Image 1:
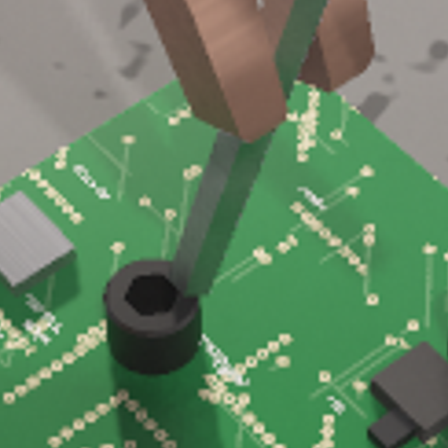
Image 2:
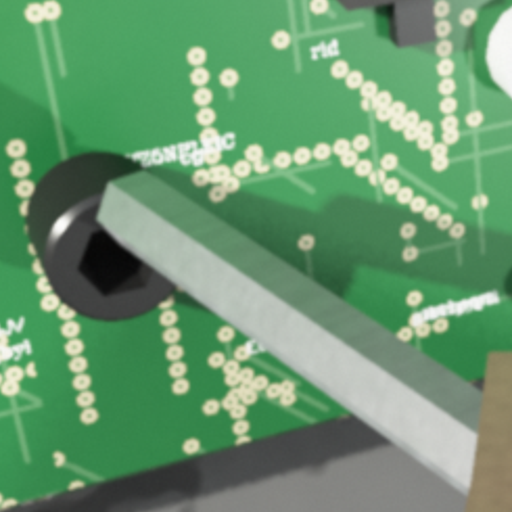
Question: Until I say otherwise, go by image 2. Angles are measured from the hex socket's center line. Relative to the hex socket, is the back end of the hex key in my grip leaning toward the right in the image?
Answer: Yes
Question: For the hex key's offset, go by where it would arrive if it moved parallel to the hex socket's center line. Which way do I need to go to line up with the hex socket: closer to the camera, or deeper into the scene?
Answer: Deeper into the scene.
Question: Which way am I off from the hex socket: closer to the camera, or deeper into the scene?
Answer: Closer to the camera.
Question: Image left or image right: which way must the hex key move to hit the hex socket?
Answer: Image left
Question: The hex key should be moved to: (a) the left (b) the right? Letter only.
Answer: a
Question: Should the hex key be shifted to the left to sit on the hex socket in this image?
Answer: Yes
